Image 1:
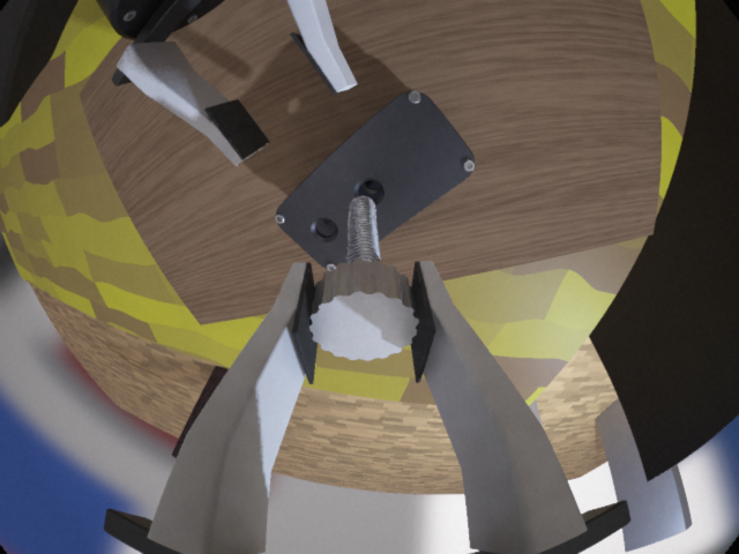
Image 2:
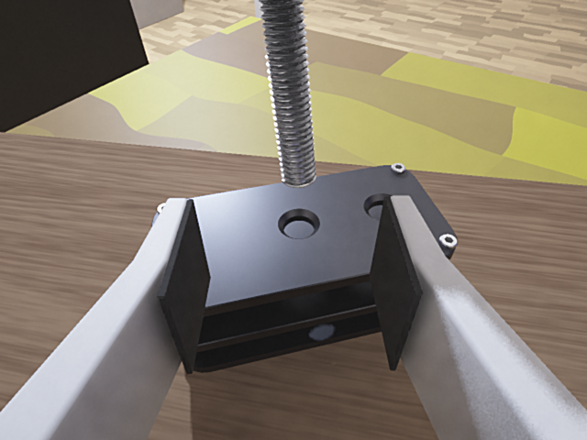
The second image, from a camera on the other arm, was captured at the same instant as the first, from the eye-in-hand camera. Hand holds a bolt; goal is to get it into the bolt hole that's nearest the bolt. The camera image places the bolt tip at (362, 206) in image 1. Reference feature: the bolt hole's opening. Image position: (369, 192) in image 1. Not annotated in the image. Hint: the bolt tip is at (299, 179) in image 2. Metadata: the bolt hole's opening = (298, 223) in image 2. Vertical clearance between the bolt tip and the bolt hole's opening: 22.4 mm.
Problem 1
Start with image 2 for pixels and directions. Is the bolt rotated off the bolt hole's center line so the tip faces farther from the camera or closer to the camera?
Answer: Closer
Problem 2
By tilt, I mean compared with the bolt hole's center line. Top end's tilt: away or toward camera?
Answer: away
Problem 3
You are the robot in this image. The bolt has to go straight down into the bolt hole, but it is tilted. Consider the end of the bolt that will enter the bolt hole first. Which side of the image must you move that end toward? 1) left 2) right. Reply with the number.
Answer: 1
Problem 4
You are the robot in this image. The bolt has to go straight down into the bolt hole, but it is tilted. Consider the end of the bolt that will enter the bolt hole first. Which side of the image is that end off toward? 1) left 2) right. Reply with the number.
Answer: 2
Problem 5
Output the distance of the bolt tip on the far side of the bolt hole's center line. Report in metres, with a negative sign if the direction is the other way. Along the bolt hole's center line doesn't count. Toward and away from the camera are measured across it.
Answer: -0.0007
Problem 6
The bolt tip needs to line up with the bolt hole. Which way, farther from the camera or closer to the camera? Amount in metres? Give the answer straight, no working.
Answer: Farther, 0.0007 m
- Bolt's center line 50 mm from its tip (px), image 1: (363, 279)
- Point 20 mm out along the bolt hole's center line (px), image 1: (364, 205)
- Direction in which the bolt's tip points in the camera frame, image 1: [-0.02, -0.66, 0.75]
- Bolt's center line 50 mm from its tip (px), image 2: (282, 15)
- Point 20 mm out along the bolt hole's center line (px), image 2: (297, 183)
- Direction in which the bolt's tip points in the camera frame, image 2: [0.09, 0.79, 0.61]
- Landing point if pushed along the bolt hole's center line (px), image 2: (300, 224)
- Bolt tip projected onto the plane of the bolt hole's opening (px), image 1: (367, 191)
